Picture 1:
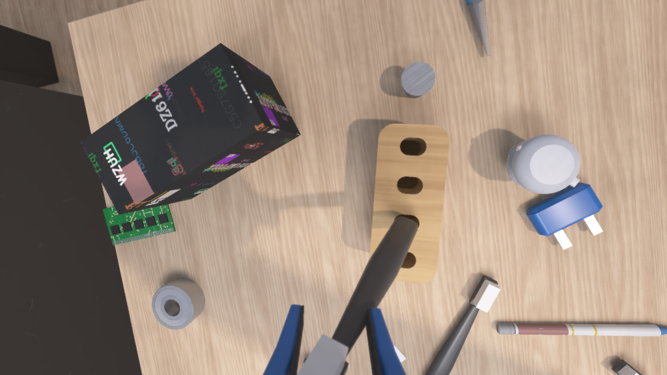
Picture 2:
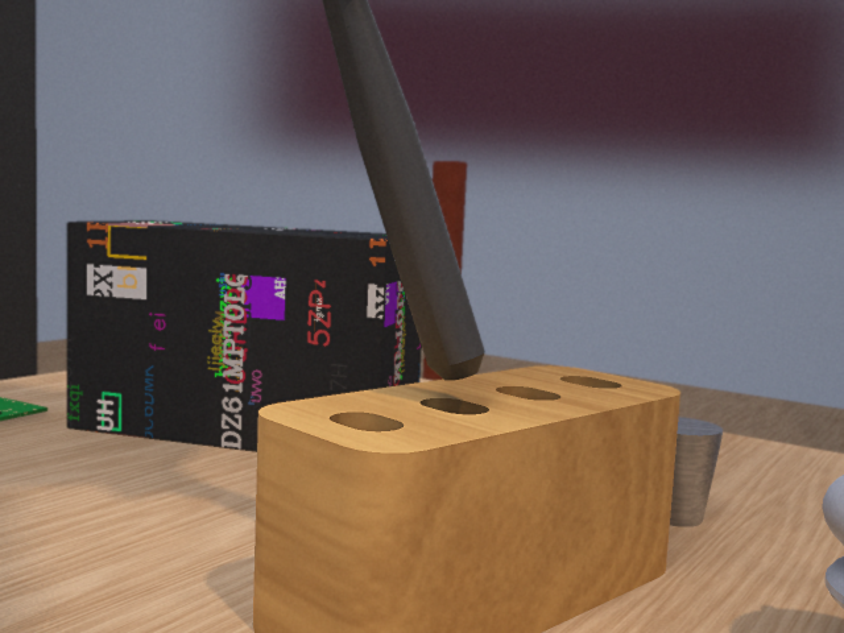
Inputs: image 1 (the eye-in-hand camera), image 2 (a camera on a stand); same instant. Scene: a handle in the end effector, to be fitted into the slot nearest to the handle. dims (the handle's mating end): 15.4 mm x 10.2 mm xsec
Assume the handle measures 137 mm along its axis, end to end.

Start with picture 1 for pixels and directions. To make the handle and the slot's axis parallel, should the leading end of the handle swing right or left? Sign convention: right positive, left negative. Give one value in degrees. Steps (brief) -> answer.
Leading end at (407, 222)
50 mm back along its center line: (385, 262)
If it were straight, that would be at (413, 245)
The difference has a component of 27.6 px left
At about 2.06 px/mm, that's 27.6 / 2.06 = 13.4 mm
Its rear end leans asin(13.4 / 50) = 16° that way, so its leading end points right
So: -16
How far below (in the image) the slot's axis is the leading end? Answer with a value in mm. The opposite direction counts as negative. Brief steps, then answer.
Leading end at (407, 222), slot at (406, 223)
Gap along the axis ≈ 6.6 mm
Pushed straight in, it lands at (406, 220)
Its miss has a component of 2.7 px up in the image
Scale that way ≈ 1.46 px/mm
Offset = 2.7 / 1.46 = 1.8 mm
So: -1.8
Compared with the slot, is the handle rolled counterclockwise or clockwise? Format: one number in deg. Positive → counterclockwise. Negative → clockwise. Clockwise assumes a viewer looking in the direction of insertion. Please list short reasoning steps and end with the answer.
Across its leading end, its midline runs from (400, 220) to (414, 225)
Matched to the slot, that would run from (400, 221) to (414, 223)
So it's rolled about 11° clockwise
So: -11
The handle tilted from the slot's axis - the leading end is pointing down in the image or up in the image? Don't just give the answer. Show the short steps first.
Leading end at (407, 222)
50 mm back along its center line: (385, 262)
If it were straight, that would be at (413, 245)
The difference has a component of 21.0 px down in the image
At about 1.95 px/mm, that's 21.0 / 1.95 = 10.8 mm
Its rear end leans asin(10.8 / 50) = 12° that way, so its leading end points up in the image
So: Up
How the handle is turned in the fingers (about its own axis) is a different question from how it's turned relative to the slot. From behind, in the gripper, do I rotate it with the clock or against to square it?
against
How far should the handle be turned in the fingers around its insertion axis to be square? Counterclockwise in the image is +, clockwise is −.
7°
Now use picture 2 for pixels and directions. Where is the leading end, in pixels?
(461, 375)
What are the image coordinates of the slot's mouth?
(454, 406)
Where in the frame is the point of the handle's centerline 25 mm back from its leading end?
(427, 268)
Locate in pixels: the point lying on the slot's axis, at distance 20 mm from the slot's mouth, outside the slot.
(458, 316)
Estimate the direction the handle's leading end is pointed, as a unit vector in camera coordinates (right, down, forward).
[0.30, 0.95, 0.09]
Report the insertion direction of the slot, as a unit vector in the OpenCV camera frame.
[-0.05, 0.99, 0.12]
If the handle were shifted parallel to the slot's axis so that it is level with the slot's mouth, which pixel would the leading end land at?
(459, 404)
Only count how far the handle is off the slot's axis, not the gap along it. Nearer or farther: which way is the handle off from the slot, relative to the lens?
Farther
